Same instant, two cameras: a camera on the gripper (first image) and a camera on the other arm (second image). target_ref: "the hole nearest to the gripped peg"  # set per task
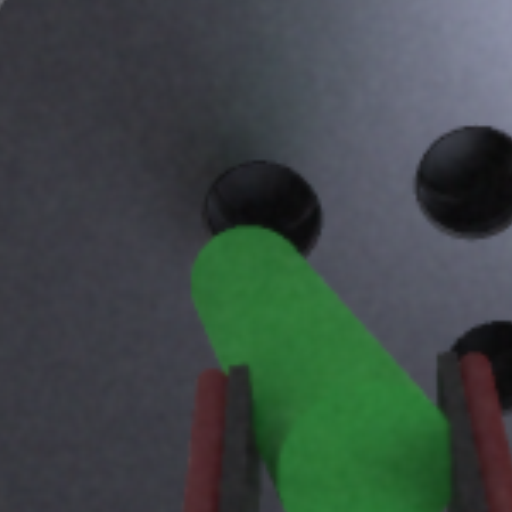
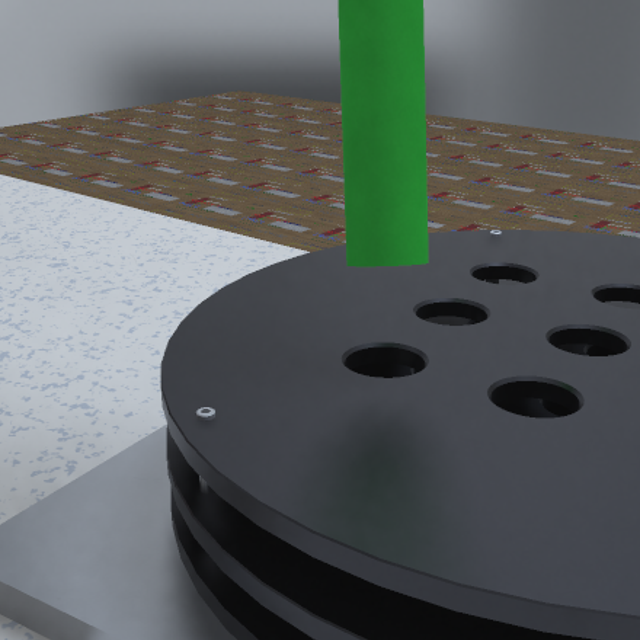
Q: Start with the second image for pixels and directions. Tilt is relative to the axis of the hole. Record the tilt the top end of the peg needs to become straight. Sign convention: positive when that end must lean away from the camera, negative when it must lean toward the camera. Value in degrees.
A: -15°
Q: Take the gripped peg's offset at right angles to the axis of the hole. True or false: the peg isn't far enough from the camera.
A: True
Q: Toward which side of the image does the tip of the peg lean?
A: Right
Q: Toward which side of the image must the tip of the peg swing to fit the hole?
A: Left
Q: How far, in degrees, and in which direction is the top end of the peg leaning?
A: 3° to the left
